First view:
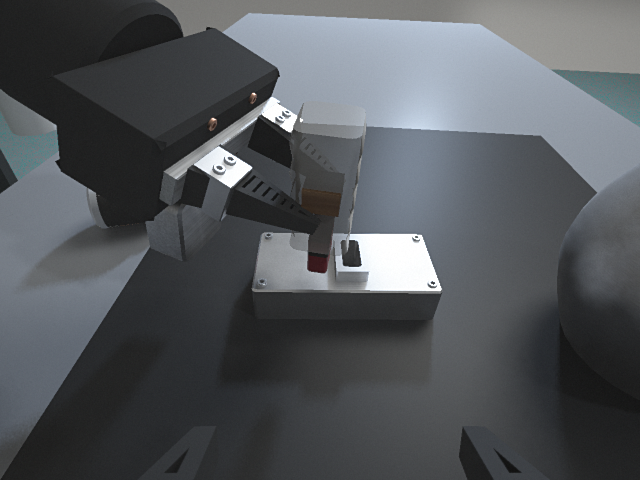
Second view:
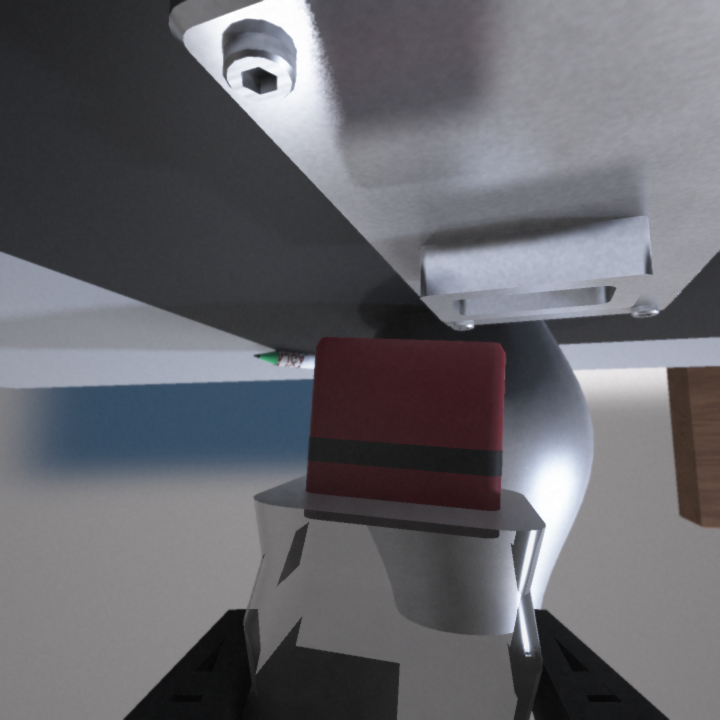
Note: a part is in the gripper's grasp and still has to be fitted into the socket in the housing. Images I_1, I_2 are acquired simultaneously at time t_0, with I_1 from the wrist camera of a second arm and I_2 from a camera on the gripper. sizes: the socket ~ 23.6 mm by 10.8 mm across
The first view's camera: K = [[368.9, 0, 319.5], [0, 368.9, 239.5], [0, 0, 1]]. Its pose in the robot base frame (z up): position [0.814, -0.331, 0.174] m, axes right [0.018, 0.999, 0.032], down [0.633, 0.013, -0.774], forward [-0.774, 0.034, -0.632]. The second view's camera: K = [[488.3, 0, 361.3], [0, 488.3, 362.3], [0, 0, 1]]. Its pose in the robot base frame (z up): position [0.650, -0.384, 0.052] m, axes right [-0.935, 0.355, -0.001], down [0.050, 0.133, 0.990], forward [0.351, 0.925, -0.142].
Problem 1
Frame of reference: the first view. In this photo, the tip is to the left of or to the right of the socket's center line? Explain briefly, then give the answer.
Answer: Tip at (319, 257), socket at (350, 252)
Gap along the axis ≈ 9.1 mm
Pushed straight in, it lands at (319, 269)
Its miss has a component of 30.3 px to the left
Scale that way ≈ 1.76 px/mm
Offset = 30.3 / 1.76 = 17.2 mm
=> left

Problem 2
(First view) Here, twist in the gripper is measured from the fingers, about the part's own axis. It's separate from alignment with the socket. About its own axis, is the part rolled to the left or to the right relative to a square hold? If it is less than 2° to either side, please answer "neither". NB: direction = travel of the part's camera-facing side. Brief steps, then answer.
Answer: Across its tip, its midline runs from (310, 256) to (328, 258)
Square in the fingers, that would run from (310, 254) to (328, 260)
So it's rolled about 11° to the right
=> right

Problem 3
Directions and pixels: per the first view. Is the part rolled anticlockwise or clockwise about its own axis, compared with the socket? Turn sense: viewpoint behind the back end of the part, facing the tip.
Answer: clockwise

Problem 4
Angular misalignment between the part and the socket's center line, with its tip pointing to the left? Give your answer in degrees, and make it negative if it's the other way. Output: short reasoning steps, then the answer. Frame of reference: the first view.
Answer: Tip at (319, 257)
50 mm back along its center line: (326, 179)
If it were straight, that would be at (323, 174)
The difference has a component of 3.5 px to the right
At about 2.23 px/mm, that's 3.5 / 2.23 = 1.6 mm
Its back end leans asin(1.6 / 50) = 2° that way, so its tip points to the left
=> +2

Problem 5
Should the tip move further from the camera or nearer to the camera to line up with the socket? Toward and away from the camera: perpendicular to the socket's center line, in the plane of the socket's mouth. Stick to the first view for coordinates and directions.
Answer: further

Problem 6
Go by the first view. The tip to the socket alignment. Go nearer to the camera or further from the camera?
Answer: further

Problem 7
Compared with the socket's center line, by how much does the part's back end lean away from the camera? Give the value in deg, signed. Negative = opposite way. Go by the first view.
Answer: -4

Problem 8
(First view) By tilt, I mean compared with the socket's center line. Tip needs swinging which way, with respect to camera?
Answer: Toward the camera.

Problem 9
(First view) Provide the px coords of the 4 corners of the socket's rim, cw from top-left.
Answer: (340, 239), (358, 240), (362, 266), (342, 266)

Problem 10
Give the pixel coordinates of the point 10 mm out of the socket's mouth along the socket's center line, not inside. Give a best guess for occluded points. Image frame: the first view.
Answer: (352, 239)

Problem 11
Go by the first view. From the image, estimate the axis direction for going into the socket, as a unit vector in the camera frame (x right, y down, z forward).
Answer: [-0.03, 0.77, 0.63]

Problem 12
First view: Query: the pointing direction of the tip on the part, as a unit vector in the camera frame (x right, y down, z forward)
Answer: [-0.06, 0.72, 0.69]

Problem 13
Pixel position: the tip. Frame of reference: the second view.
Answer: (410, 345)

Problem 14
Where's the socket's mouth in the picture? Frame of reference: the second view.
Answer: (529, 302)

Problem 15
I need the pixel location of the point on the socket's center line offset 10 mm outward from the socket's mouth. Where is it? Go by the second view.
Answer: (533, 365)

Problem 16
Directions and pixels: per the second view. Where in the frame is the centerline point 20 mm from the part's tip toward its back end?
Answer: (402, 502)

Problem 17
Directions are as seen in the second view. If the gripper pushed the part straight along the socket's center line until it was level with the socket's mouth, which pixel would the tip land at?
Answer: (409, 277)

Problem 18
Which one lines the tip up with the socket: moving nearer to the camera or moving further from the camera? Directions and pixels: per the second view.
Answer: further
